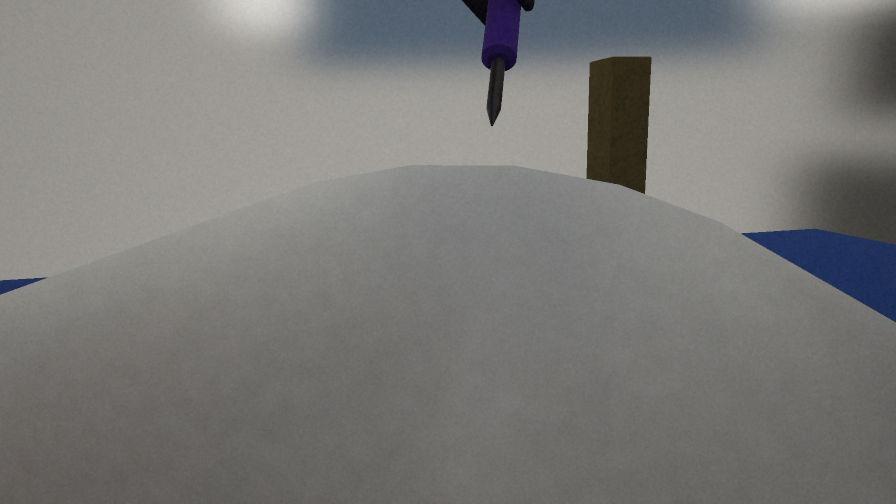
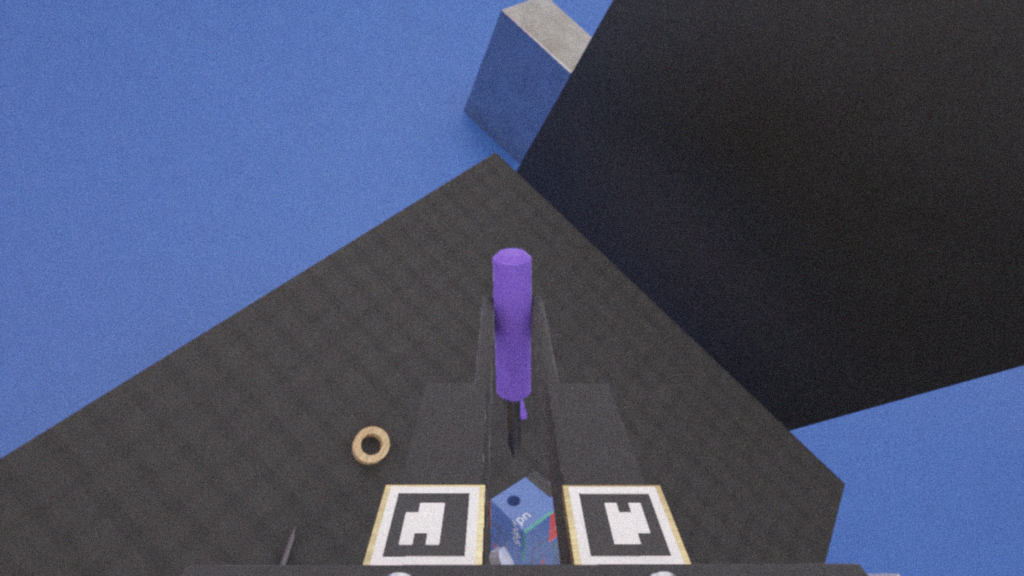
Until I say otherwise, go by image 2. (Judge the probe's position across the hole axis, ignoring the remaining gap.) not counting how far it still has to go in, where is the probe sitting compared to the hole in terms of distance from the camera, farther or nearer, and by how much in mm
nearer, 4.1 mm
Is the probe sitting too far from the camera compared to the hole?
No
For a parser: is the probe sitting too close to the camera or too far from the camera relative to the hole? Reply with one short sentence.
It is too close to the camera.
